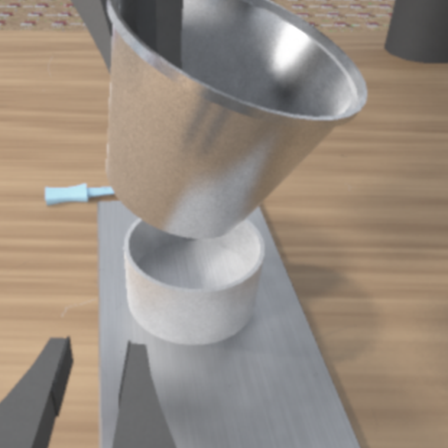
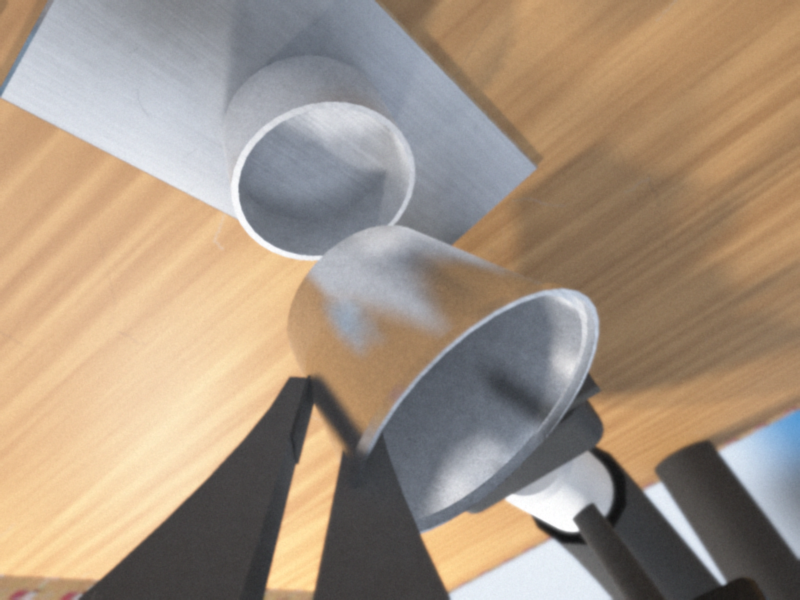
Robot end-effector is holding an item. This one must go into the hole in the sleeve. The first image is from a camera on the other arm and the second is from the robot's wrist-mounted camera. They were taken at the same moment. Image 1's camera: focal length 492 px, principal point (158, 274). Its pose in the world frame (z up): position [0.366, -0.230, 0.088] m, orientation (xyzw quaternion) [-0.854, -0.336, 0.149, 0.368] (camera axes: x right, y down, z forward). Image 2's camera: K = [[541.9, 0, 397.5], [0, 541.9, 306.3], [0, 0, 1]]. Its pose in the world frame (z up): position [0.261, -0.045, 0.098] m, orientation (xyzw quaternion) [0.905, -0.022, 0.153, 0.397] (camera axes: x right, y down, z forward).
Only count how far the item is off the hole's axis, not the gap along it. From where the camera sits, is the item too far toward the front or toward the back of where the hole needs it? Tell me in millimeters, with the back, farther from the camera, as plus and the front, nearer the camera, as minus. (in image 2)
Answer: +12.4 mm
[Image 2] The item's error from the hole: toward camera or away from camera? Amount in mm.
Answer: Away from camera, 12.4 mm.
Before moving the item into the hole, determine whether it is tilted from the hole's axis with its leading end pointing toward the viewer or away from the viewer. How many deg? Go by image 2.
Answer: 2.8° away
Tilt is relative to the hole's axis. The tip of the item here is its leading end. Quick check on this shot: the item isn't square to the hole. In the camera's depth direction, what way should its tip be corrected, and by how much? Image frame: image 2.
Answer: Toward the camera, 2.8°
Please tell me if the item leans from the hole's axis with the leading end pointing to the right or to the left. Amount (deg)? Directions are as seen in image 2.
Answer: 18.8° left
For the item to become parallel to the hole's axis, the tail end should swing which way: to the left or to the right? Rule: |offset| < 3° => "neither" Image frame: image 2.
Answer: left
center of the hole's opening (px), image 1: (193, 242)
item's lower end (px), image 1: (178, 183)
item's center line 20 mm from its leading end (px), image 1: (204, 124)
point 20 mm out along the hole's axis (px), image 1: (196, 193)
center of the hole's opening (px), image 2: (327, 190)
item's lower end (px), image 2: (366, 304)
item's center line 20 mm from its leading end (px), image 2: (415, 352)
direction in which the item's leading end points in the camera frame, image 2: [-0.57, -0.53, 0.62]
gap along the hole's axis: 30.6 mm
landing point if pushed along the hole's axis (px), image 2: (338, 225)
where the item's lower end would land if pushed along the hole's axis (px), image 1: (176, 264)
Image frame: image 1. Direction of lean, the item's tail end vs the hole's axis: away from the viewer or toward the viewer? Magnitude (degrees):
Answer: 5.1° toward
